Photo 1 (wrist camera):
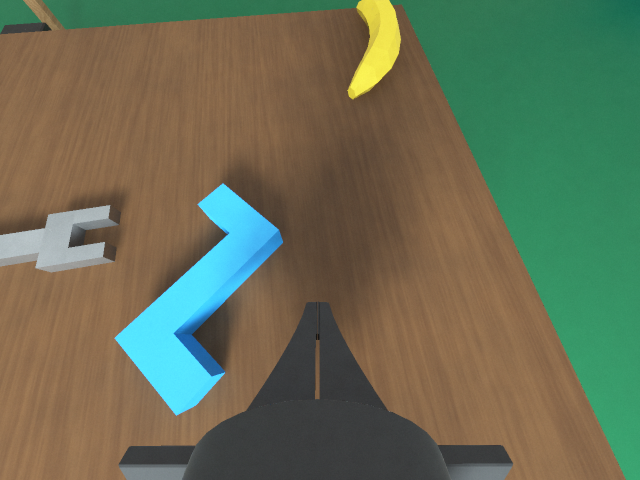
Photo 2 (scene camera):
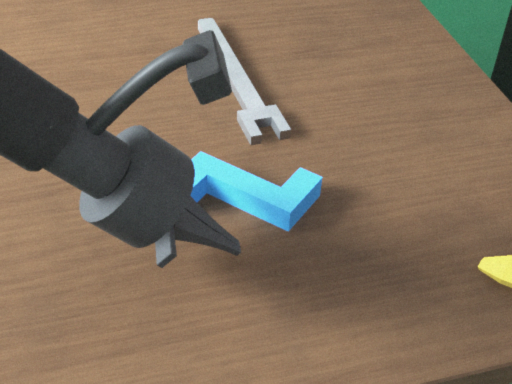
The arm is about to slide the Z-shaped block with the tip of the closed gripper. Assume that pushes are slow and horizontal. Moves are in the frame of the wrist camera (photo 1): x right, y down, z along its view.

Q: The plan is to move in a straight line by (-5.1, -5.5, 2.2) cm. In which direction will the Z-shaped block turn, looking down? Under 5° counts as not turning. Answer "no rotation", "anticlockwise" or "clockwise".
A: anticlockwise

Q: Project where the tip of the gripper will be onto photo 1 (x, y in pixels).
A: (249, 224)

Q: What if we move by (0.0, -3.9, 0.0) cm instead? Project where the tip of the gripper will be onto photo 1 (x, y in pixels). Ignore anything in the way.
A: (317, 245)

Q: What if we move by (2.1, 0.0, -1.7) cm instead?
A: (352, 311)

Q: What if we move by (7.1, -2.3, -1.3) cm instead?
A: (433, 272)

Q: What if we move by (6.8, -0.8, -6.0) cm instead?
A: (475, 322)

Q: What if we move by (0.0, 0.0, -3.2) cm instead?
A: (317, 319)
